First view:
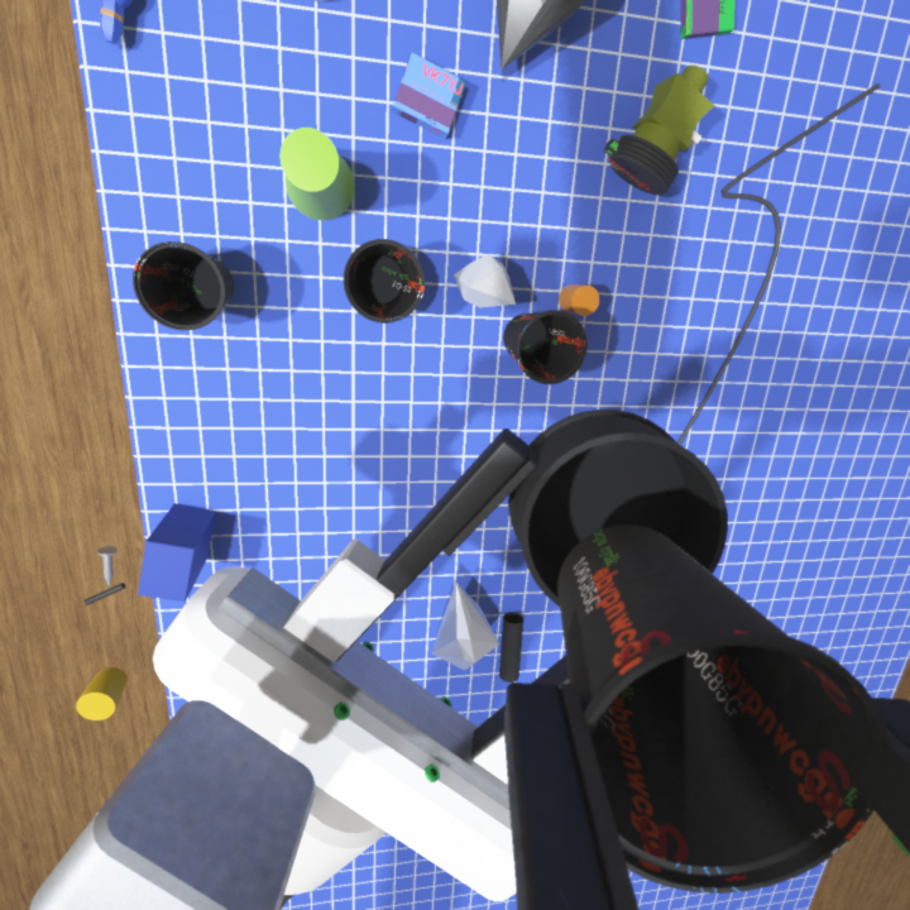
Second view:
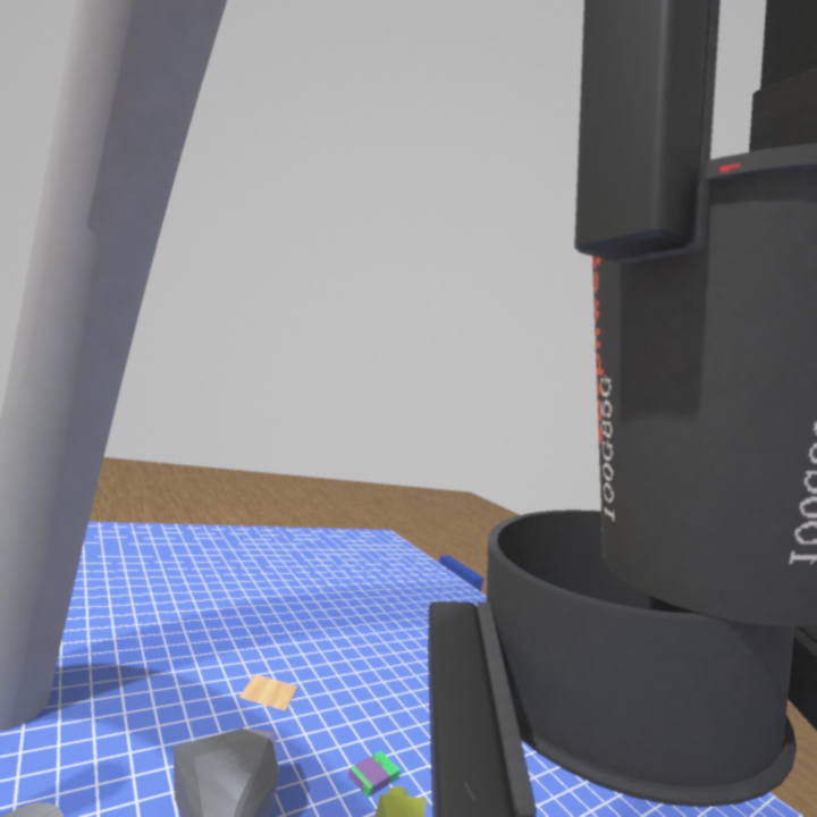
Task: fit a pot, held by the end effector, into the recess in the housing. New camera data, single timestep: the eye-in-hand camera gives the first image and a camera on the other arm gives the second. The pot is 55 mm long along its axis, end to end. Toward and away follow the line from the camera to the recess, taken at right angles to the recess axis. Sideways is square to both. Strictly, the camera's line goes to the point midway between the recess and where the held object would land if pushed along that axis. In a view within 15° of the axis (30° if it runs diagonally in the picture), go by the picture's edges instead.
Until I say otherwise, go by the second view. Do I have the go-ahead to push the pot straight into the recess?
Not yet. Shift the pot 12.5 mm to the left. Then push it straight in.
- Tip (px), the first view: x=623, y=585
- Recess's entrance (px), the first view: x=623, y=533
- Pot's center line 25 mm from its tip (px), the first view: x=657, y=647
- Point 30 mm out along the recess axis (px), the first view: x=668, y=596
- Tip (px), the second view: x=709, y=572
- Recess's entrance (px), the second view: x=624, y=549
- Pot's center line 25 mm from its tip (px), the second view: x=722, y=413
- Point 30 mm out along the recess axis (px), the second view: x=634, y=379
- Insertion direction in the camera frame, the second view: [-0.01, 1.00, 0.09]
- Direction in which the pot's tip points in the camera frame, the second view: [-0.02, 0.99, 0.10]
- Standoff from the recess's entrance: 0.3 mm
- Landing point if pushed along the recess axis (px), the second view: x=709, y=574
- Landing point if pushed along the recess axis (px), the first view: x=622, y=585
